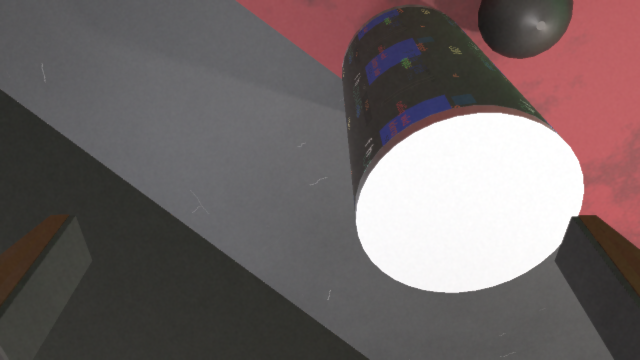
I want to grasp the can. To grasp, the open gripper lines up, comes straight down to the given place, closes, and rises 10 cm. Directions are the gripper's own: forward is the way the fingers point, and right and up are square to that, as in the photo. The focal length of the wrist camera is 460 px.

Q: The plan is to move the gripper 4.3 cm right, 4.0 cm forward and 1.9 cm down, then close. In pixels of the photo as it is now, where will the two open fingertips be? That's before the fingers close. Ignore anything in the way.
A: (294, 201) and (626, 201)

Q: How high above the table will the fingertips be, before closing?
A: 11.5 cm

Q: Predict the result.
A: It's held firmly, and lifts cleanly.
